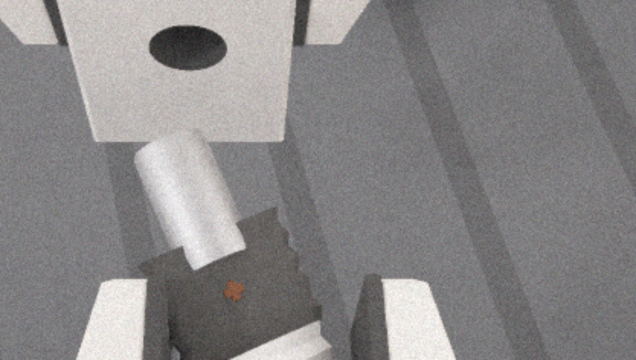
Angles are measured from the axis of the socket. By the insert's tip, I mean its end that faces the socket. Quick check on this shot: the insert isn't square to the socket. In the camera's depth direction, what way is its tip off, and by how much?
Toward the camera, 13.8°

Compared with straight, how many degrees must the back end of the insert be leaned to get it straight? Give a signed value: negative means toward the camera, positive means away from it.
-13.8°

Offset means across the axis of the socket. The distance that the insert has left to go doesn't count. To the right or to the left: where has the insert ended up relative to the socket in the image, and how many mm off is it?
To the left, 2 mm

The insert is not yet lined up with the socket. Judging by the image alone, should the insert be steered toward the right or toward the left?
Toward the right

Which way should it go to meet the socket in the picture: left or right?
Right

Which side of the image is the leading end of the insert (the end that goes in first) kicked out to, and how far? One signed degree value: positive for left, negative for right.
24.8°

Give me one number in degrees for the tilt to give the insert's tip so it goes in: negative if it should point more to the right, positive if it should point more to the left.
-24.8°
